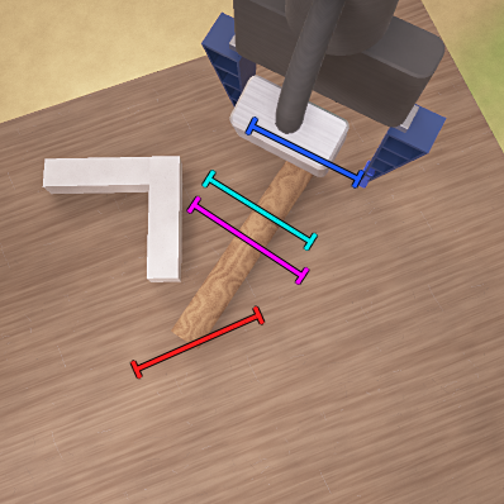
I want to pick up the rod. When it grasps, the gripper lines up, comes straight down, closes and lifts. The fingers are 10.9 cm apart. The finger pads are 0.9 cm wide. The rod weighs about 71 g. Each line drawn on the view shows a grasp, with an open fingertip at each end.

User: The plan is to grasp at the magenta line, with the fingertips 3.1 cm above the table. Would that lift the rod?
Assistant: No.
